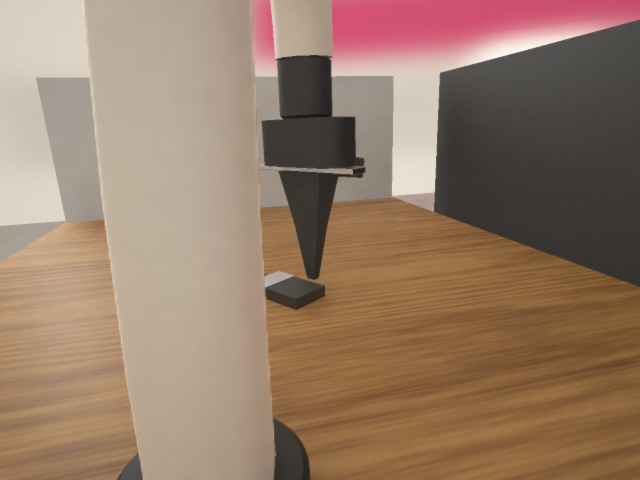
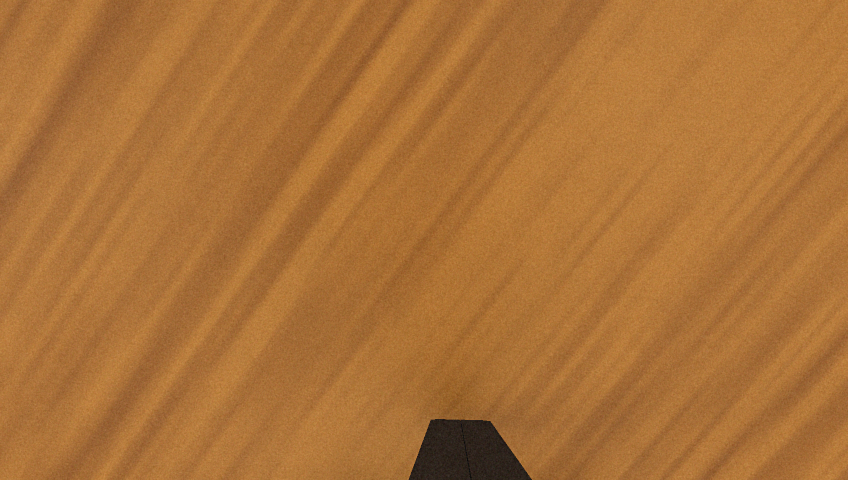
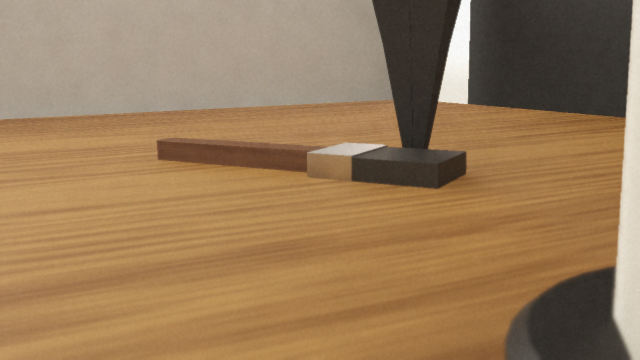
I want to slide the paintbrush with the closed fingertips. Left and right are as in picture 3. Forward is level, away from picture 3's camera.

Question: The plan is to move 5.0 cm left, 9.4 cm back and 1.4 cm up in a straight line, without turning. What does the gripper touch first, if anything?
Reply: The paintbrush
